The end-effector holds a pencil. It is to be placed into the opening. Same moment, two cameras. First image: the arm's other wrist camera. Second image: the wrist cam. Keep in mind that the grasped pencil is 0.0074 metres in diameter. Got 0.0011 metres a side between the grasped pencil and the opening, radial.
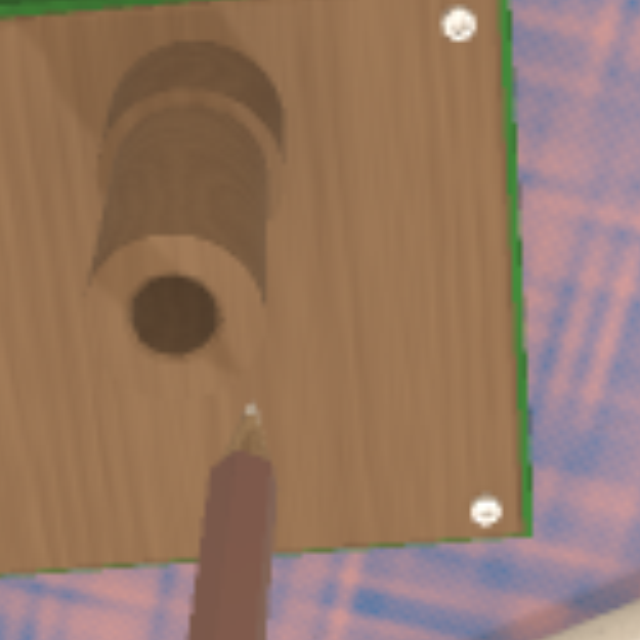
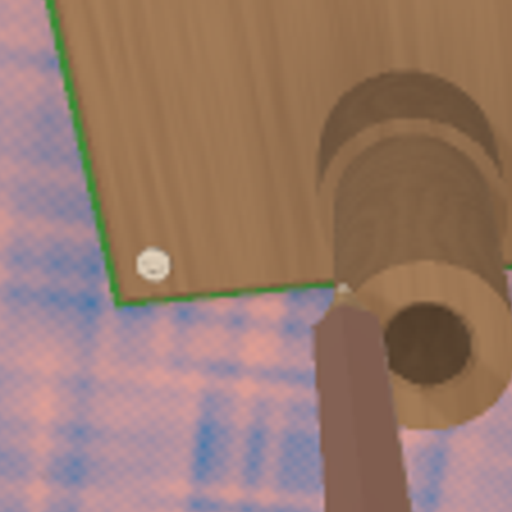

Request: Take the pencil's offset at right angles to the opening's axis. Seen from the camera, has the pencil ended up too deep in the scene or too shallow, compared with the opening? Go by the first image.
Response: Too deep
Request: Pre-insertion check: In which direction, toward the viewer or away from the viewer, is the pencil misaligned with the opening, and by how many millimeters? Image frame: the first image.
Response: Away from the viewer, 7.9 mm
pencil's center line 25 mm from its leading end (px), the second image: (353, 374)
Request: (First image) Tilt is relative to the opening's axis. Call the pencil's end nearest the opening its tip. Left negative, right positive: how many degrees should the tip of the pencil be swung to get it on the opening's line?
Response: -2°
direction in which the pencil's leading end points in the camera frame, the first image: [0.04, -0.51, 0.86]
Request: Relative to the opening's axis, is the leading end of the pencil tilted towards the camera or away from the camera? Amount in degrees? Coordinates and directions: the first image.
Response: 3° towards
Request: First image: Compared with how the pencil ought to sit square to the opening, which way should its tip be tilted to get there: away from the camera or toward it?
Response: Away from the camera
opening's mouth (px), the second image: (427, 348)
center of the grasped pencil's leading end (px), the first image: (251, 406)
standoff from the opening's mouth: 3.9 mm
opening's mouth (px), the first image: (173, 318)
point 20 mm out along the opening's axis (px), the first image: (164, 400)
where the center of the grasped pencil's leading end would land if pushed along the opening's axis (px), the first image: (252, 390)
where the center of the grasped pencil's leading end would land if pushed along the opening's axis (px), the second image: (343, 273)
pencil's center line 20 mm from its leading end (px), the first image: (241, 504)
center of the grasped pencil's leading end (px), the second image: (343, 287)
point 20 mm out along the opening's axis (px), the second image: (435, 428)
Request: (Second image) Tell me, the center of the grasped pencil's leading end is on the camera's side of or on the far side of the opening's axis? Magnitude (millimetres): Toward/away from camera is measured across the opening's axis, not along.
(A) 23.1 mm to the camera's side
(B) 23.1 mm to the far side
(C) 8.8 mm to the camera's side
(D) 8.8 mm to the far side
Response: C
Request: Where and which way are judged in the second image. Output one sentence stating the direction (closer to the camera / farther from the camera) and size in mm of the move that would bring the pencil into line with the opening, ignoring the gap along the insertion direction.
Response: Move it 8.8 mm farther from the camera.
